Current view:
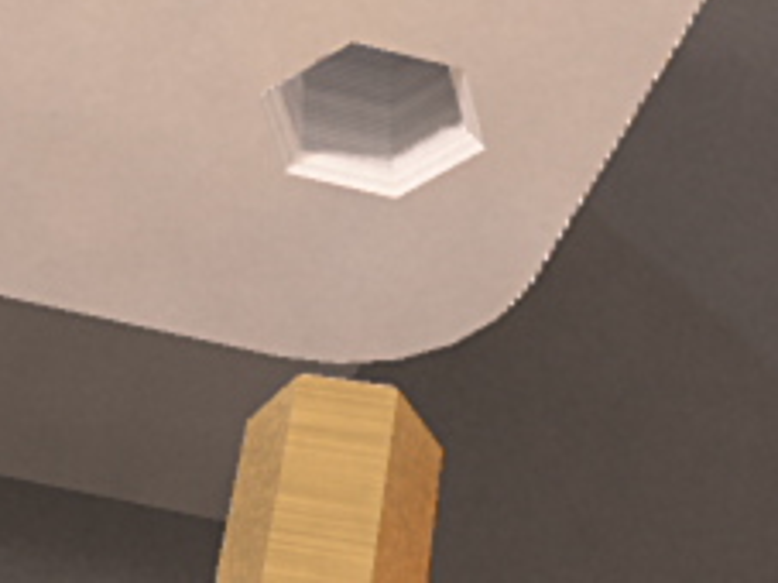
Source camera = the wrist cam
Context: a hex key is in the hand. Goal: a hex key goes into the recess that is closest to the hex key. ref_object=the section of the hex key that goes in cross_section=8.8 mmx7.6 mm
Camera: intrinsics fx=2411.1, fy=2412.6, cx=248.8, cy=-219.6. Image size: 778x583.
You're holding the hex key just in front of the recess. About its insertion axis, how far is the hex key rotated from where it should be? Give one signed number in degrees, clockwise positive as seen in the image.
-16°
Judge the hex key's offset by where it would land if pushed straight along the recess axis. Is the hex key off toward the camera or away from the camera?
away from the camera
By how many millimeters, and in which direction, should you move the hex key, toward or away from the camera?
8 mm toward the camera
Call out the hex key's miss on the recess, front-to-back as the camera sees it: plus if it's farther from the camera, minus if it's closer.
+8 mm
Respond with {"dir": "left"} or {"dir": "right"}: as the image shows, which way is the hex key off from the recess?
{"dir": "left"}
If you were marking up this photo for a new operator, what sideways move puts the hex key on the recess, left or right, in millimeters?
Right, 1 mm
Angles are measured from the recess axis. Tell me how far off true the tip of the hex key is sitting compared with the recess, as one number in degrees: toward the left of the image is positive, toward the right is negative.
-6°
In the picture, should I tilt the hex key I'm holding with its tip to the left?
Yes
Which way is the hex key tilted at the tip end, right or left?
Right
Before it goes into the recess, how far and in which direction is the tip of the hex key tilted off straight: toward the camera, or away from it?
2° away from the camera
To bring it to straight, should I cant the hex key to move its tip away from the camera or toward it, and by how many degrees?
Tip toward the camera, 2°
